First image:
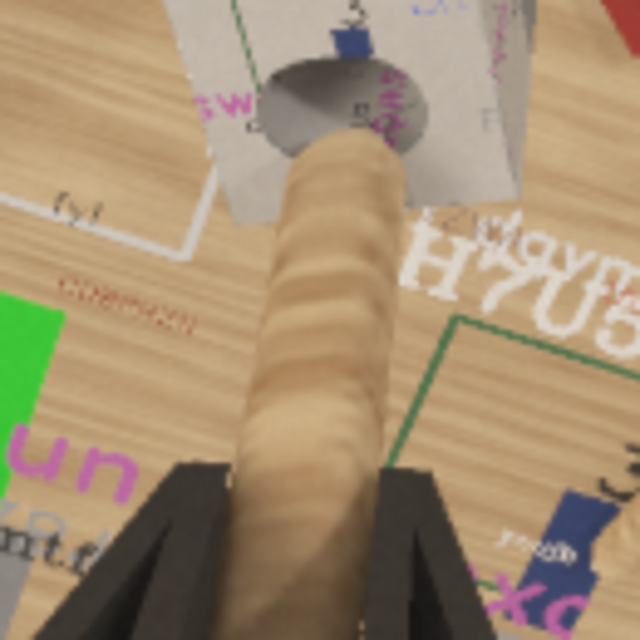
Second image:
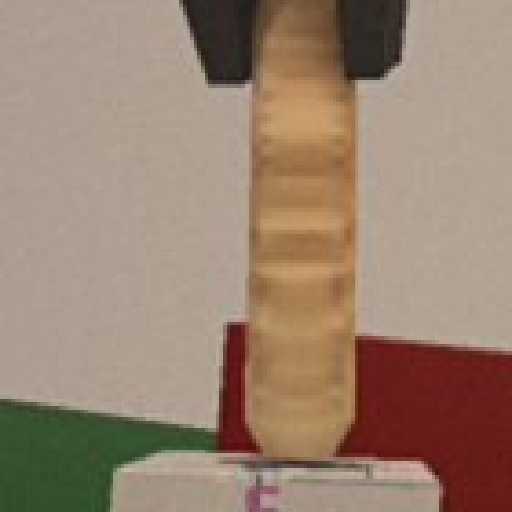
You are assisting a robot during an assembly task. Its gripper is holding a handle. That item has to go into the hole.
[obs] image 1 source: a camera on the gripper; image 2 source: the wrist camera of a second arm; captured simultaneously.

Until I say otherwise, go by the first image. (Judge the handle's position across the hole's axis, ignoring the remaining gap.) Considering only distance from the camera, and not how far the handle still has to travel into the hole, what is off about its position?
It is too far from the camera
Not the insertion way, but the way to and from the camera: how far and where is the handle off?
4 mm too far from the camera
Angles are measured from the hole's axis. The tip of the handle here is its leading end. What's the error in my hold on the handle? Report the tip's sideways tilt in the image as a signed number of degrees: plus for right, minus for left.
-3°
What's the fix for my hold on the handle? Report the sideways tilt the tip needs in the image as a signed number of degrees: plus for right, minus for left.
3°
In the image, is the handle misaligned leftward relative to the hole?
No
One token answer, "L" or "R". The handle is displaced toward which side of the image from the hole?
R
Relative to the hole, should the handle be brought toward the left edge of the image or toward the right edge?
It should be brought toward the left edge.
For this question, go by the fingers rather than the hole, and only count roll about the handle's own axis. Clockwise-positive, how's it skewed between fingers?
-14°
